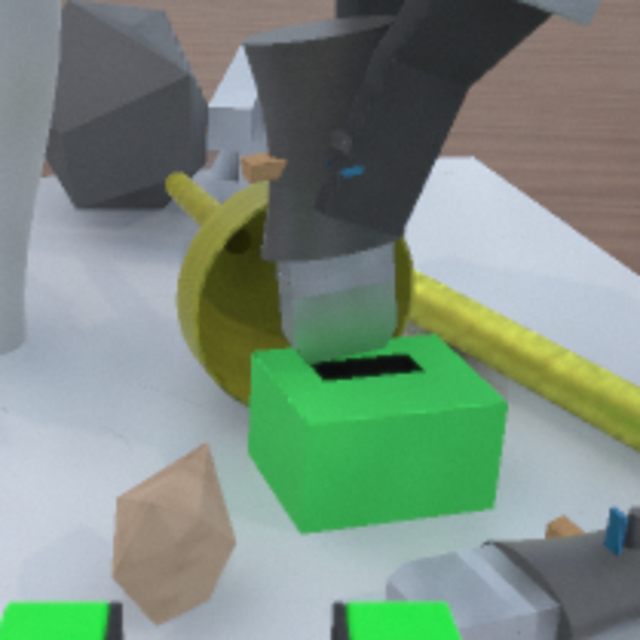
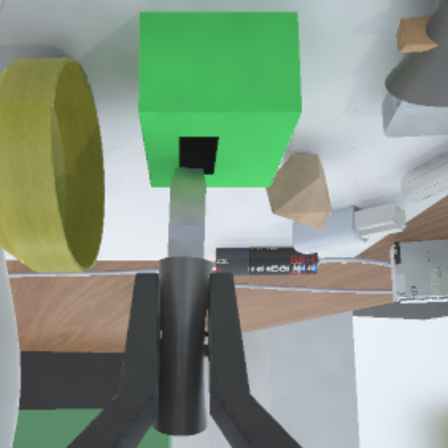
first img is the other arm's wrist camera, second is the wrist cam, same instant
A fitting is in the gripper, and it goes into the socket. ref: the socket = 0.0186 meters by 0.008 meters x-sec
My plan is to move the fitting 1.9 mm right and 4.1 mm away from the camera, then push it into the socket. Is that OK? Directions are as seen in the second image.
Not yet. That move goes the wrong way. Swing the fitting's back end 2° right and 7° toward the camera, pivoting on its leading end. Shift the fitting 1.9 mm right and 4.1 mm toward the camera. Then slide it straight in.
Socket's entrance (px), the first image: (366, 367)
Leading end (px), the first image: (340, 350)
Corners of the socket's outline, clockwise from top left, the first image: (307, 362), (407, 352), (425, 371), (323, 381)
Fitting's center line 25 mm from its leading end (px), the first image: (331, 209)
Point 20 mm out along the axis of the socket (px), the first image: (375, 256)
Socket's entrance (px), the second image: (197, 157)
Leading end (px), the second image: (188, 177)
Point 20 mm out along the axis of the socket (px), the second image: (198, 248)
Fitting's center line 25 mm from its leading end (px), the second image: (184, 290)
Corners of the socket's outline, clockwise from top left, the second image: (178, 136), (219, 136), (213, 174), (179, 174)
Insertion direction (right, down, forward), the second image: [0.00, -0.99, 0.17]
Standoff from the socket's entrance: 2.7 mm
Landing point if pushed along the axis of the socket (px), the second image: (188, 165)
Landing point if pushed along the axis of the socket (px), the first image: (339, 365)

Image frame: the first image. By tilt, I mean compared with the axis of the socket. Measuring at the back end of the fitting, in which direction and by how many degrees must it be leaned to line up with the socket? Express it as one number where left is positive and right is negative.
-7°

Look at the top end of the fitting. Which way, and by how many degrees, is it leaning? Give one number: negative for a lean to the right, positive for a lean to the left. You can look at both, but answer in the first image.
+7°
